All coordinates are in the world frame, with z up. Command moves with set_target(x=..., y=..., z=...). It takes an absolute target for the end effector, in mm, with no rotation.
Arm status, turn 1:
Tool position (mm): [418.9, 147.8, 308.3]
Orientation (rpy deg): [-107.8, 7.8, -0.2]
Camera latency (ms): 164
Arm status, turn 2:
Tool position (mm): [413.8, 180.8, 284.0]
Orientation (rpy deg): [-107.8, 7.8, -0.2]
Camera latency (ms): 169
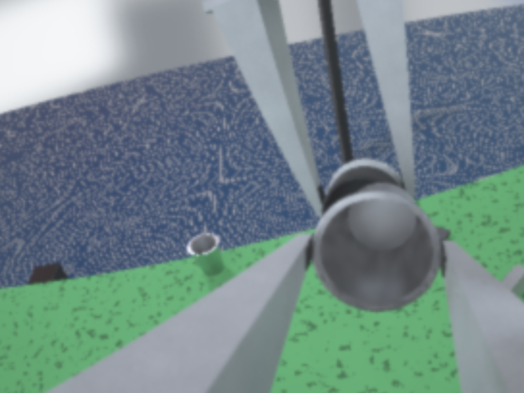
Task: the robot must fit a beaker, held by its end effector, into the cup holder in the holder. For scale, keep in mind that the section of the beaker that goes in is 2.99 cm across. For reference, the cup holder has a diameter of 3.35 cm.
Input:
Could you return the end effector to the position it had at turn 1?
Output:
set_target(x=418.9, y=147.8, z=308.3)
